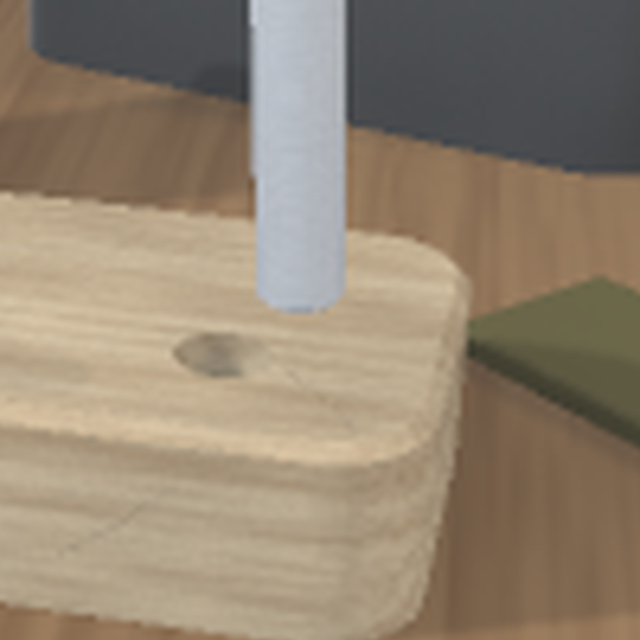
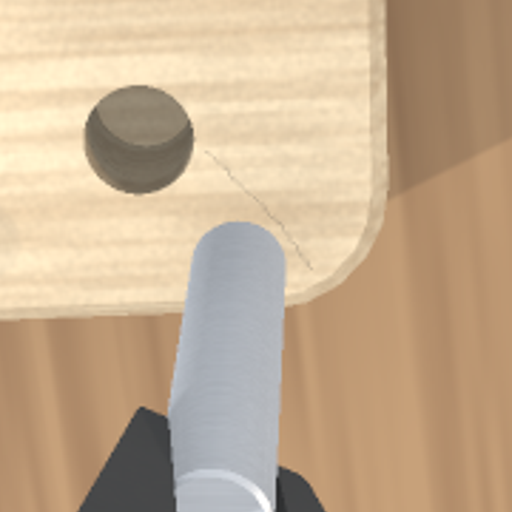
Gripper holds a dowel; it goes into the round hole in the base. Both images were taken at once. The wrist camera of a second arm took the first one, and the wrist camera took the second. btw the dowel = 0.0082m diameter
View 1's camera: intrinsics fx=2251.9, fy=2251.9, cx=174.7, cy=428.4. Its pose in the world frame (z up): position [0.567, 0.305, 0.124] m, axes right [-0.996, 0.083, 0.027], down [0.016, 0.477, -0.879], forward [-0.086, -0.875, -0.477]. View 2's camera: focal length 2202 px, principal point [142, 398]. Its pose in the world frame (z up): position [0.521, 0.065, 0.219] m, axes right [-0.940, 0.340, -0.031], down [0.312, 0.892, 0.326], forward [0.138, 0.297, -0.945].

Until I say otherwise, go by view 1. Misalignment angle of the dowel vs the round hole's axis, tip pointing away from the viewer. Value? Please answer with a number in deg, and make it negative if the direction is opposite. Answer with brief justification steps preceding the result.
If it were straight, the dowel would be seen about 65° from end-on
It's seen about 61° from end-on
Its tail end leans 65 - 61 = 4° toward the viewer, so its tip points away from the viewer
Answer: 4
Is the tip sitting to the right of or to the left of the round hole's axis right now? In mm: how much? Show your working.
Tip at [300, 294], round hole at [223, 354]
Gap along the axis ≈ 11.8 mm
Pushed straight in, it lands at [293, 404]
Its miss has a component of 72.6 px to the right
Scale that way ≈ 10.13 px/mm
Offset = 72.6 / 10.13 = 7.2 mm
Answer: Right, 7.2 mm
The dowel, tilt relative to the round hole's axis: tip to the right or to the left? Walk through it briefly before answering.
Tip at [300, 294]
20 mm back along its center line: [298, 98]
If it were straight, that would be at [312, 92]
The difference has a component of 13.6 px to the left
At about 11.16 px/mm, that's 13.6 / 11.16 = 1.2 mm
Its tail end leans asin(1.2 / 20) = 3° that way, so its tip points to the right
Answer: Right
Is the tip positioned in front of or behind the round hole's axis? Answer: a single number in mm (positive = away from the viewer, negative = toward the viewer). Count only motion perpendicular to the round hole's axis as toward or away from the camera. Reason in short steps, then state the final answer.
View 1: tip at [300, 294], round hole at [223, 354]
View 2: tip at [238, 264], round hole at [138, 140]
Let g be the gap along the axis, d the offset away from view 1's camera, and s the offset to the right in view 1
s ≈ 7.2 mm
In view 1 it looks 6.0 mm out along the axis: 0.89 g + 0.45 d - 0.01 s = 6.0
In view 2 it looks 9.3 mm out along the axis: 0.22 g - 0.92 d - 0.34 s = 9.3
Solving: g = 11.8 mm, d = -9.9 mm
Answer: -9.9
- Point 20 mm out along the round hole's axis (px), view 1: [231, 169]
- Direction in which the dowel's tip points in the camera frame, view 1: [0.04, 0.84, 0.54]
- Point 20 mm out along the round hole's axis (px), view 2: [130, 192]
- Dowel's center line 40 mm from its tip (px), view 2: [218, 461]
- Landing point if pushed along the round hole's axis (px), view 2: [237, 229]
